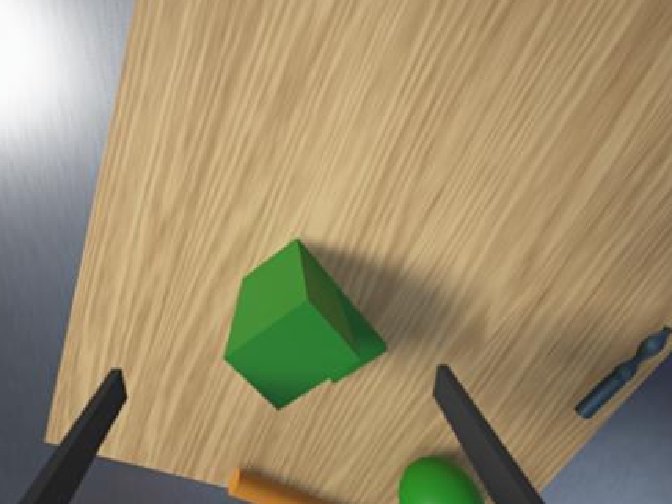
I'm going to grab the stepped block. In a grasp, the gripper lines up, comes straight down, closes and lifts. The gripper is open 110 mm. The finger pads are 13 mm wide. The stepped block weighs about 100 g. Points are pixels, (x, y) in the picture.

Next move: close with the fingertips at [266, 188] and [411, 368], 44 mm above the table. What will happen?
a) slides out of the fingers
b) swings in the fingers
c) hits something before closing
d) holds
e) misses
e
